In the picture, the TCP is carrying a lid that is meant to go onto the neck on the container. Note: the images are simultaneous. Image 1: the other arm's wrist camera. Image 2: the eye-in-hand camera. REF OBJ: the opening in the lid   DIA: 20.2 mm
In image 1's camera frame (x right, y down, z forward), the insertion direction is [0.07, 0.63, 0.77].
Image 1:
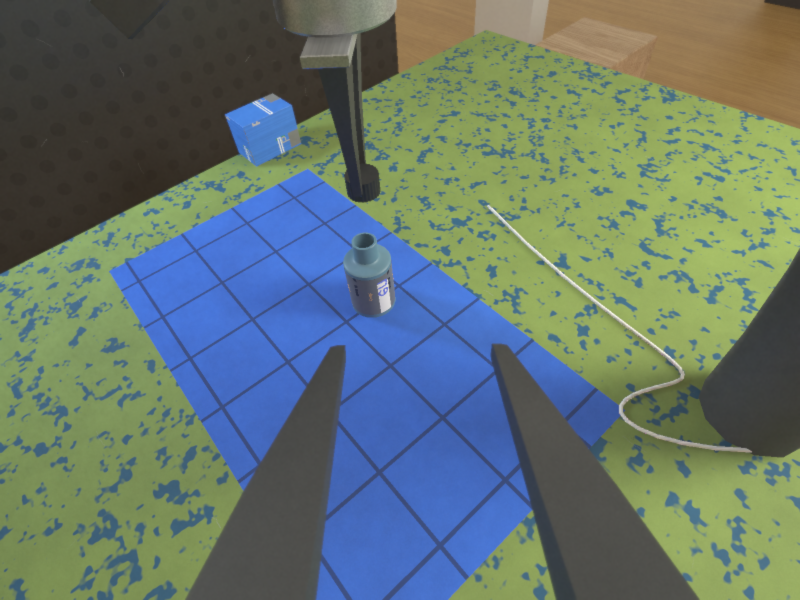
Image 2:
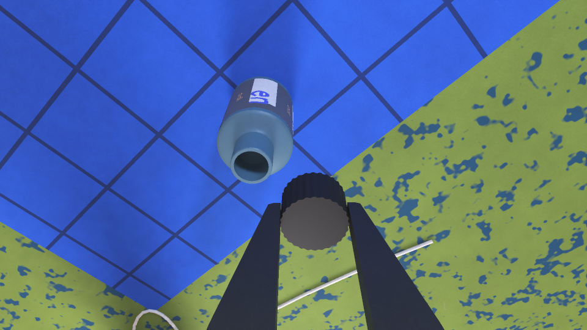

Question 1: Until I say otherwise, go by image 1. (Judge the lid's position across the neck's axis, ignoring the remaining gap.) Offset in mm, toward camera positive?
-25.5 mm
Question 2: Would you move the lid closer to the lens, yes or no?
Yes
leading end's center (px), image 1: [363, 191]
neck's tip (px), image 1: [363, 240]
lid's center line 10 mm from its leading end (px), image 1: [362, 180]
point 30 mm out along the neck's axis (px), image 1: [358, 208]
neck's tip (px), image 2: [251, 166]
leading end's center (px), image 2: [313, 198]
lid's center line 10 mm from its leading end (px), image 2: [314, 215]
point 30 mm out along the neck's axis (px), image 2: [244, 207]
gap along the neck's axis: 24.0 mm
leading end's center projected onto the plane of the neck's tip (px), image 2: [310, 167]
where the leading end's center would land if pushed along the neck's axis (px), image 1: [367, 217]
